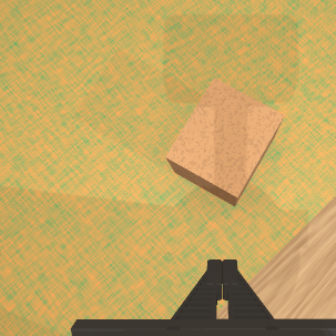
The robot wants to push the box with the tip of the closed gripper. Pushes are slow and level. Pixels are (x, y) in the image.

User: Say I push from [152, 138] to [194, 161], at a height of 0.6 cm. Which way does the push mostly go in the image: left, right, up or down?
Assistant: right

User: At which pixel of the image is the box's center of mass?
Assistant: [225, 146]

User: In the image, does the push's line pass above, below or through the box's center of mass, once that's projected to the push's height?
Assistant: Below it

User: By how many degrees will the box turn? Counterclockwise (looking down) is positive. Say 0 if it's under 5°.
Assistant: 36
